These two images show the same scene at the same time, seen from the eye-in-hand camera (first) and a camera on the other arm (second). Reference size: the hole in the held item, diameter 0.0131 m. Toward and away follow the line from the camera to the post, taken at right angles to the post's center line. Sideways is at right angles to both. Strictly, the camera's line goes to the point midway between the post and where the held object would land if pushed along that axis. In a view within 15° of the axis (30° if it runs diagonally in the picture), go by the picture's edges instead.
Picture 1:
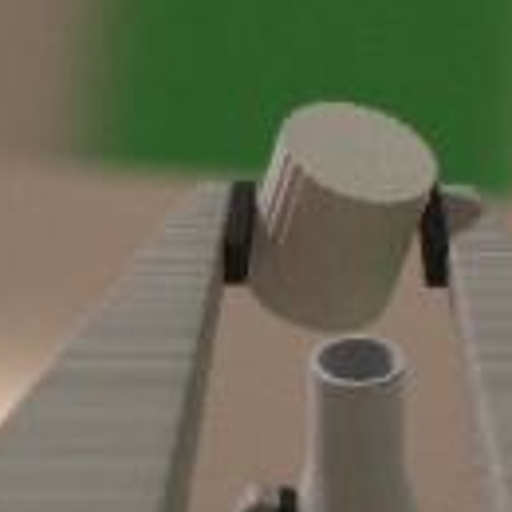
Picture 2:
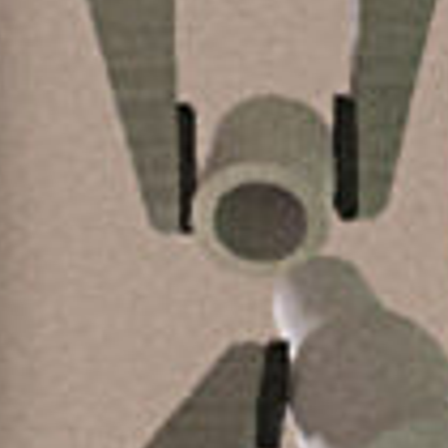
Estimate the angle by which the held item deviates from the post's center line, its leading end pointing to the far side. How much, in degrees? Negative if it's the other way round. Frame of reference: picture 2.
5

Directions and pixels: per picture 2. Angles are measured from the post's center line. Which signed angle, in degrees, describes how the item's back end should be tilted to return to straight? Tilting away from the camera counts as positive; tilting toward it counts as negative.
+5°

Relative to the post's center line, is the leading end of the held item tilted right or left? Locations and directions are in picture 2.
Left

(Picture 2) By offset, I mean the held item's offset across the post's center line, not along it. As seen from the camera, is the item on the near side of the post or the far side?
near

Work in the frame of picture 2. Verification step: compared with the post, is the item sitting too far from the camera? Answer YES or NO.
NO

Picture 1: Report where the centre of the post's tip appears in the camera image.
x=357, y=359

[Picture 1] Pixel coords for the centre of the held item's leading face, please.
x=315, y=277

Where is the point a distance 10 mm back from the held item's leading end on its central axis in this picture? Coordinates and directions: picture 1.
x=337, y=214

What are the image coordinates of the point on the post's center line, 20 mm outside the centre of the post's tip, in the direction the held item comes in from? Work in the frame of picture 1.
x=359, y=217

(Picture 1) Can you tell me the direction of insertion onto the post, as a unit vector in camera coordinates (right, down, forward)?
[-0.01, 0.97, 0.26]

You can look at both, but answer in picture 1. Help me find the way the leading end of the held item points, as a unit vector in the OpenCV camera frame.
[-0.27, 0.85, 0.45]

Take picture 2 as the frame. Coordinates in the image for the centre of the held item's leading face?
x=260, y=222

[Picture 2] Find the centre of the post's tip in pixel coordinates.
x=321, y=301

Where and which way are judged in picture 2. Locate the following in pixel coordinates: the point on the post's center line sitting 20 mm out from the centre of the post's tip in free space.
x=293, y=247

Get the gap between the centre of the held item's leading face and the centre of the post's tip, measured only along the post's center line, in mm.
14.8

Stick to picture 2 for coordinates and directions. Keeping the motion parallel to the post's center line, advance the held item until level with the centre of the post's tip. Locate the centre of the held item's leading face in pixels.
x=279, y=261

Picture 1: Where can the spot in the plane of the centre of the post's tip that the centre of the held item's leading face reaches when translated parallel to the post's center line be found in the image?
x=314, y=384
